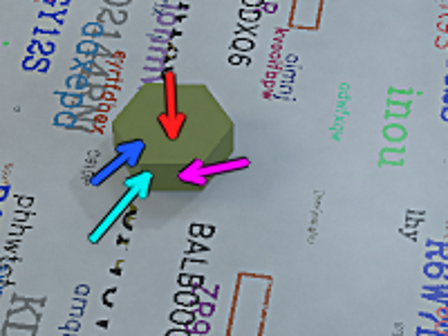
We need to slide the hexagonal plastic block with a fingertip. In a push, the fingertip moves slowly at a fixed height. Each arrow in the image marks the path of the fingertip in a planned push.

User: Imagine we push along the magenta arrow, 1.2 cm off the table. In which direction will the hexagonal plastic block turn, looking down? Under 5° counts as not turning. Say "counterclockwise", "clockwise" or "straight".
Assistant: clockwise
